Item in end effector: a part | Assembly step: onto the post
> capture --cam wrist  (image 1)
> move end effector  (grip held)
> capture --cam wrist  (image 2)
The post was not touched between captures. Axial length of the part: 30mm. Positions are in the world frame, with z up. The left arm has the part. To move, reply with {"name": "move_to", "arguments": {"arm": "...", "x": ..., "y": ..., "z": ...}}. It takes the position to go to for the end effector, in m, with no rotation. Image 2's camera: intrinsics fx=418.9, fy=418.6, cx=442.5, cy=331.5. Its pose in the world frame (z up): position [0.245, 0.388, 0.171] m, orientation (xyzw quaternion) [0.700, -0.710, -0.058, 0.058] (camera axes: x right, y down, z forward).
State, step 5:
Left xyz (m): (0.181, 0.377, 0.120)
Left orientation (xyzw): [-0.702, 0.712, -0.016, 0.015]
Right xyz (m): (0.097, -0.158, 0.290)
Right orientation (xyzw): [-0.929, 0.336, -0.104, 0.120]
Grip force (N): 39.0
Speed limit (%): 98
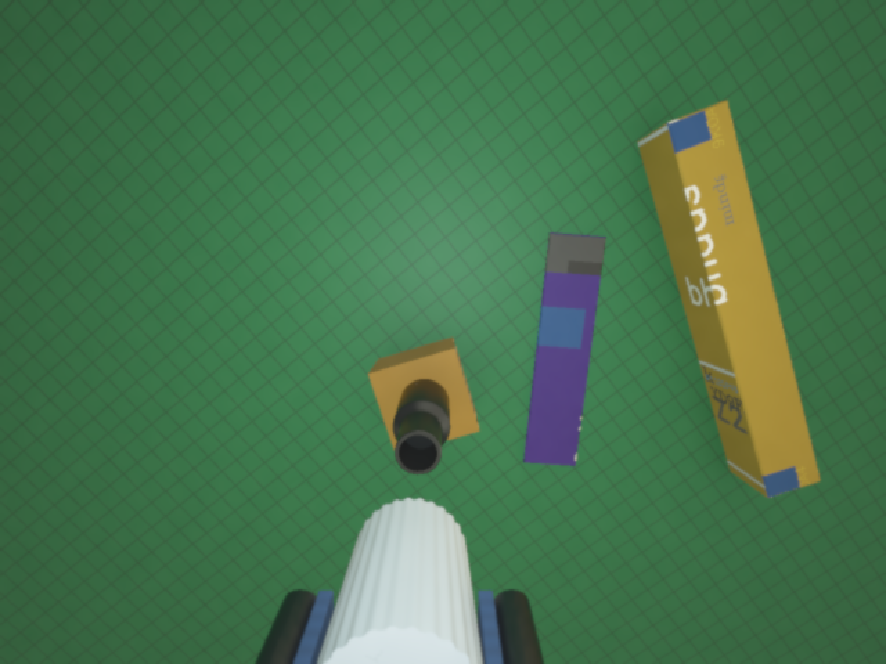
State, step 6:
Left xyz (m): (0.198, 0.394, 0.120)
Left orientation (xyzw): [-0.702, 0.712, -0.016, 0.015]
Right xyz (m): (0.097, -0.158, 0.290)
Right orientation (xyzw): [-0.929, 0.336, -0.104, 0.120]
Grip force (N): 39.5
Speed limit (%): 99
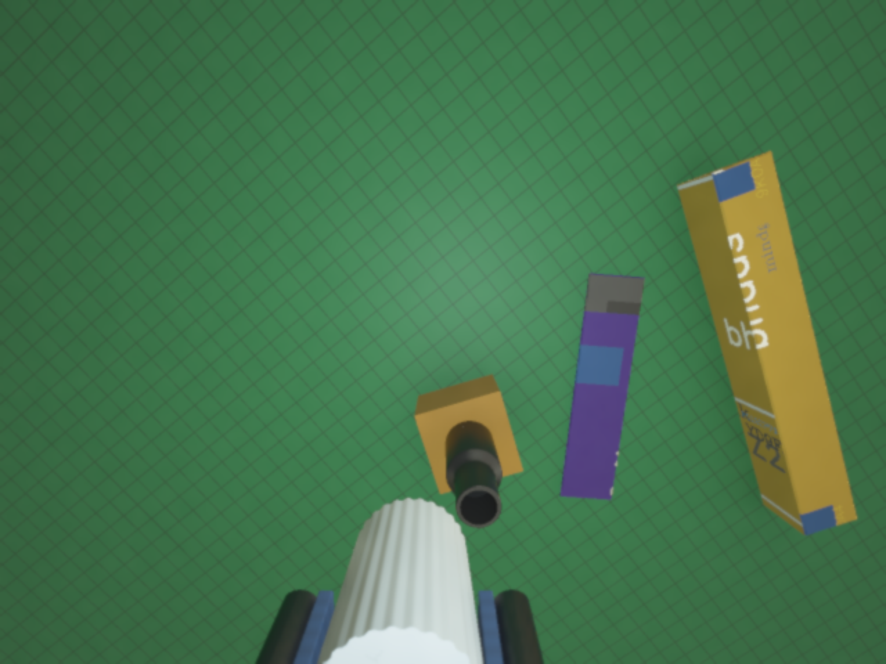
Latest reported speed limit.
99%
